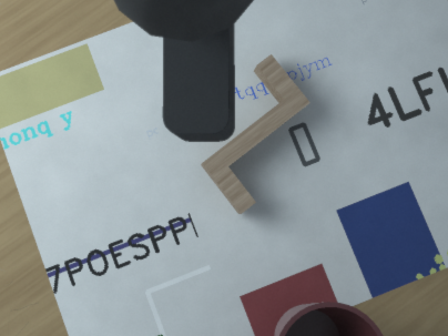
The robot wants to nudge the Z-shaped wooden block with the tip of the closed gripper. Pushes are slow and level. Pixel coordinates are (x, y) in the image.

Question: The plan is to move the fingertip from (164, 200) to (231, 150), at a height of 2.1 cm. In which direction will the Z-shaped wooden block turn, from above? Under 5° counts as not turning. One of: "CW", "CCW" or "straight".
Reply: straight

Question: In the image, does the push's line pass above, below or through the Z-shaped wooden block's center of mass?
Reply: Through it

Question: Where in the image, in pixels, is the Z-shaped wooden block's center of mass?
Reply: (254, 134)
